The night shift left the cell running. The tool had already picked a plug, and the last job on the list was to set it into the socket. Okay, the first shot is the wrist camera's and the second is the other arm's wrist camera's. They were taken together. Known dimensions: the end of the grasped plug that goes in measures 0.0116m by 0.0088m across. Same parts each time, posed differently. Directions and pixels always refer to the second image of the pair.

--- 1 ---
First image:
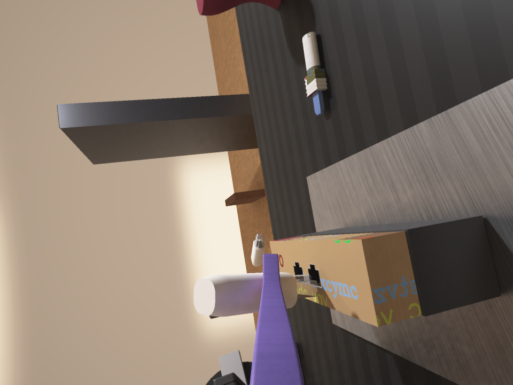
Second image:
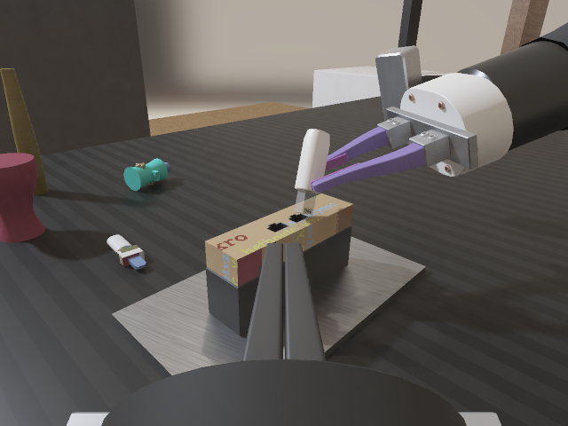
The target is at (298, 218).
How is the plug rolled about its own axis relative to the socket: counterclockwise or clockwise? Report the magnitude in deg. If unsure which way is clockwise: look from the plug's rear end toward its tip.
Clockwise, 1 degree

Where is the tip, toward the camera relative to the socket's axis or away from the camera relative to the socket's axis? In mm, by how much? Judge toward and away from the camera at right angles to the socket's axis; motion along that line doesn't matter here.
Toward, 2.1 mm

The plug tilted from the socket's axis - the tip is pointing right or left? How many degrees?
Left, 8 degrees

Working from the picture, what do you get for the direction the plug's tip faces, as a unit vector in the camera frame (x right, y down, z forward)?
[-0.18, 0.98, -0.02]

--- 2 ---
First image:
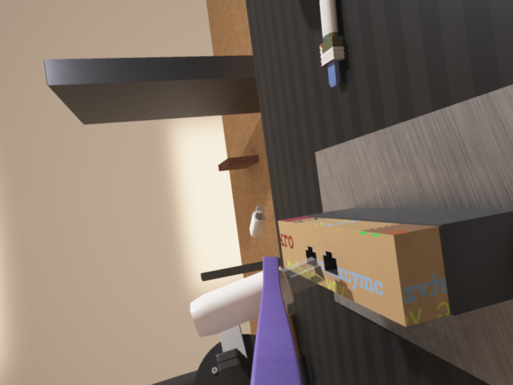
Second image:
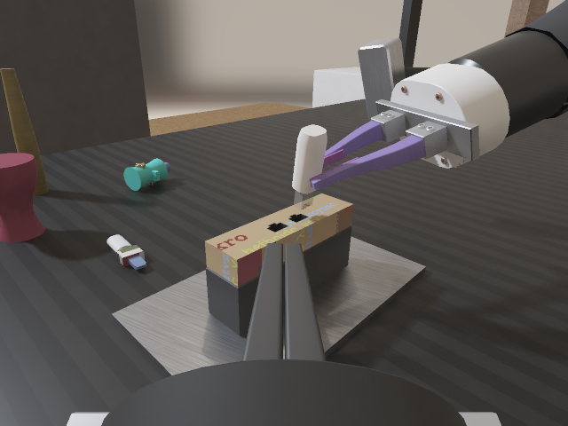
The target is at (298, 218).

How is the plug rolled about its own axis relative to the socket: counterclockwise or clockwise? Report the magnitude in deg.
Clockwise, 2 degrees

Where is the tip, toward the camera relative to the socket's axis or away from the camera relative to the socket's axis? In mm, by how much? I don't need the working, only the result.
Away, 3.1 mm

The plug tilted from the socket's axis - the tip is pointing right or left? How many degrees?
Left, 5 degrees

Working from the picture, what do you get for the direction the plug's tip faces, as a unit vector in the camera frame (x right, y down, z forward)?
[-0.08, 0.79, 0.61]

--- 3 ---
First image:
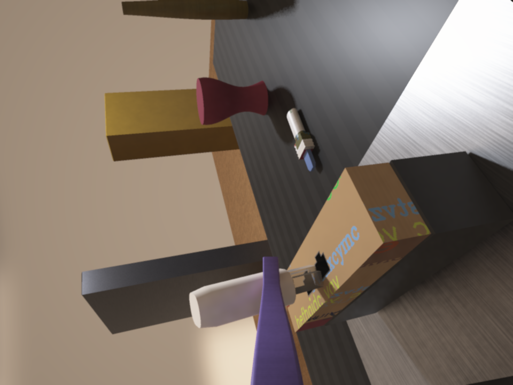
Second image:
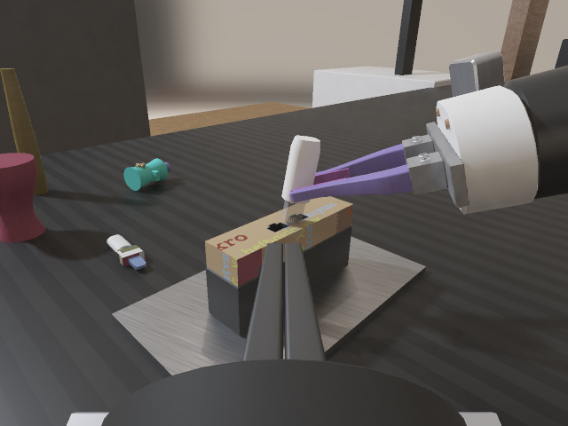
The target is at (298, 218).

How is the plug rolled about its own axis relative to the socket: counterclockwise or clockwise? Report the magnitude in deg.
Clockwise, 28 degrees

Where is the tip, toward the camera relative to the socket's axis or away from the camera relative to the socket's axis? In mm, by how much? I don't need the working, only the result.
Toward, 7.0 mm

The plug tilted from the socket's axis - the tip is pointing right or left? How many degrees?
Left, 9 degrees

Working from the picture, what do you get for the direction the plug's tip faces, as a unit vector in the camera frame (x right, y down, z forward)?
[-0.17, 0.91, 0.38]

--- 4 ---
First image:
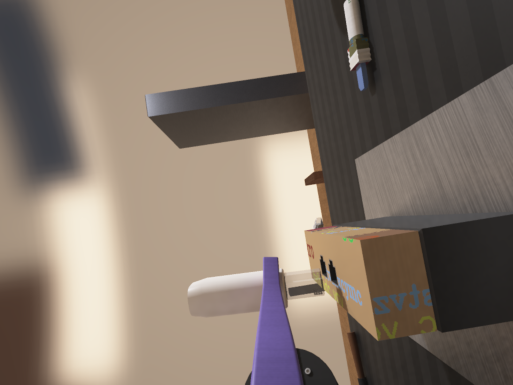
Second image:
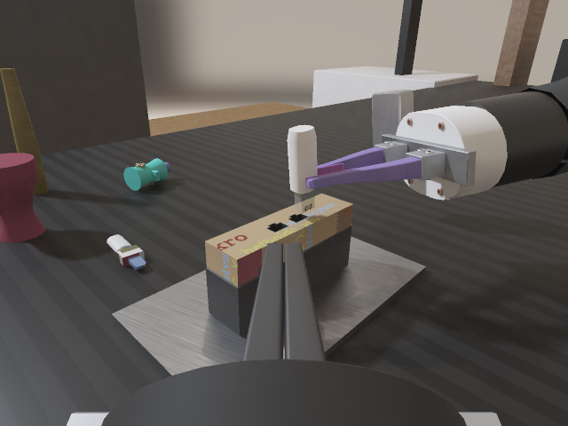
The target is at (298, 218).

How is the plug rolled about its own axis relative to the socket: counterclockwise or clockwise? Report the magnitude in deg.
Clockwise, 6 degrees

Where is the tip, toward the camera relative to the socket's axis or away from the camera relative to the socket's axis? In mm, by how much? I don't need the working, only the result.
Away, 1.9 mm

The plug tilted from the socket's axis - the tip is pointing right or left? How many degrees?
Right, 5 degrees

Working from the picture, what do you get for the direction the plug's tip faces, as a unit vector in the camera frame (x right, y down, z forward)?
[0.06, 0.88, 0.47]
